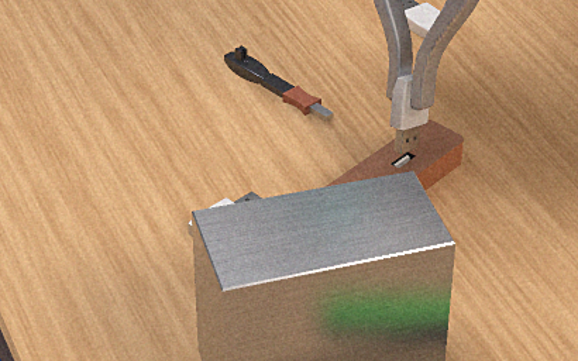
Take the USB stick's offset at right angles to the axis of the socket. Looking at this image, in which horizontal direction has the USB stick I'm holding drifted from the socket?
To the right.
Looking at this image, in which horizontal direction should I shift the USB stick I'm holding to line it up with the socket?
To the left.
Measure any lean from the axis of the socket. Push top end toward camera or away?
toward
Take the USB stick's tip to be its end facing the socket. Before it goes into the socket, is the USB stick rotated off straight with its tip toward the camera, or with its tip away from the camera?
It's rotated with its tip toward the camera.
